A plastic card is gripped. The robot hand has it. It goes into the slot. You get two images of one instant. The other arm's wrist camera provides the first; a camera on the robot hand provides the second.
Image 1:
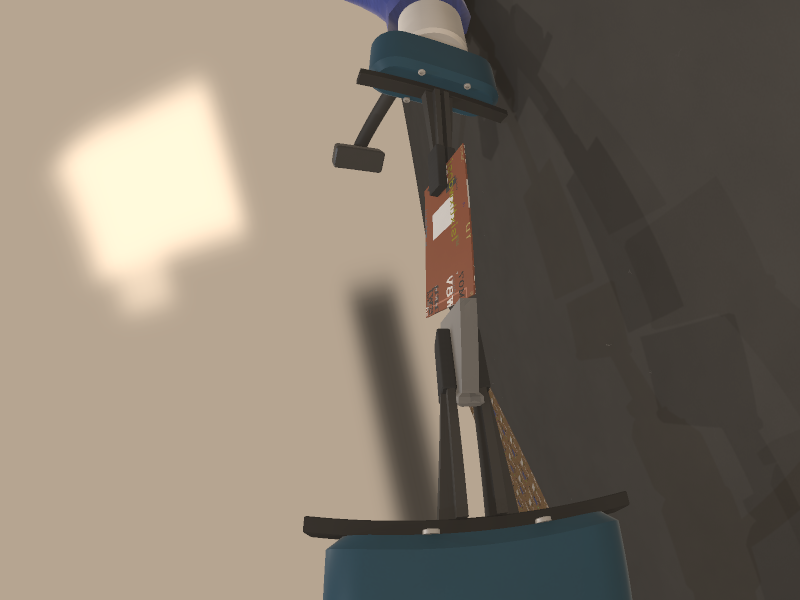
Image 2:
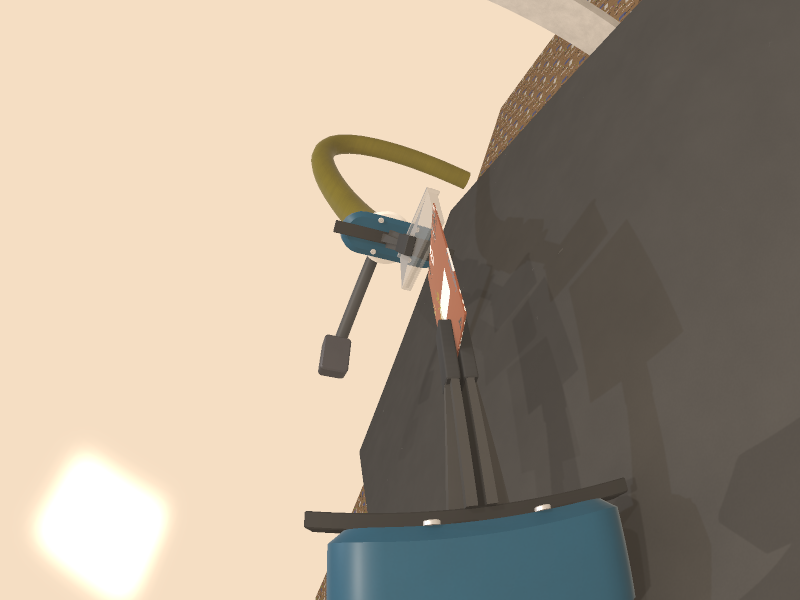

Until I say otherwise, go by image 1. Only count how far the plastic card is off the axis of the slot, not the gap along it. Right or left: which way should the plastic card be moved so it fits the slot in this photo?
right

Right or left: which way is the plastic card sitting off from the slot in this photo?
left

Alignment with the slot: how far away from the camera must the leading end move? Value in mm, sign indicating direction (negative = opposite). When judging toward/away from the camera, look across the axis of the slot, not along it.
-16.7

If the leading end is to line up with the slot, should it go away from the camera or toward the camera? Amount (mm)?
toward, 16.7 mm

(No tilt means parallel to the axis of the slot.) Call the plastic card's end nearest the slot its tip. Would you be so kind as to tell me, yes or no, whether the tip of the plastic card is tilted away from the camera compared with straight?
No

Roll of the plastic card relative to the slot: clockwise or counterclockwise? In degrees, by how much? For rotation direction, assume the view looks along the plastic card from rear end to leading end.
counterclockwise, 19 deg

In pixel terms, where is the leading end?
(447, 307)

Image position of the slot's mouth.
(455, 312)

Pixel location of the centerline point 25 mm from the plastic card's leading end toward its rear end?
(446, 262)

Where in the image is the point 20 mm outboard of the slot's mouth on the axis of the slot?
(453, 271)

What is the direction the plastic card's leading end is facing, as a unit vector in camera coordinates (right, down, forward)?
[-0.02, 0.97, -0.26]

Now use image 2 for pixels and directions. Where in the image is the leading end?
(431, 242)

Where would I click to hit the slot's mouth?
(421, 257)

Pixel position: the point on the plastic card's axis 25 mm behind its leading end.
(437, 268)

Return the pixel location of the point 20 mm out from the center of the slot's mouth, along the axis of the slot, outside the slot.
(424, 278)

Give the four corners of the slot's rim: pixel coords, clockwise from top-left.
(436, 223), (439, 224), (408, 288), (405, 287)

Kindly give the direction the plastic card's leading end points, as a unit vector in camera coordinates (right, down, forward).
[-0.06, -0.69, 0.72]

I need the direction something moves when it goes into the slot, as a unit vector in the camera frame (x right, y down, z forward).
[-0.03, -0.71, 0.70]

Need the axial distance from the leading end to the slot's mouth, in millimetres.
5.9 mm

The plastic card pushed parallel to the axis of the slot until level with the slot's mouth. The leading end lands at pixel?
(430, 236)

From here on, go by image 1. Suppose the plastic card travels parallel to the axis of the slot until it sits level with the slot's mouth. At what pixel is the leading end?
(447, 319)

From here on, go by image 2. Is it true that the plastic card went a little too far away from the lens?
No

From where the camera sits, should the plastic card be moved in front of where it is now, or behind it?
behind

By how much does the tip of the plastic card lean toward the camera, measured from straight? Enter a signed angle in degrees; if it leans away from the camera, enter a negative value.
-2°
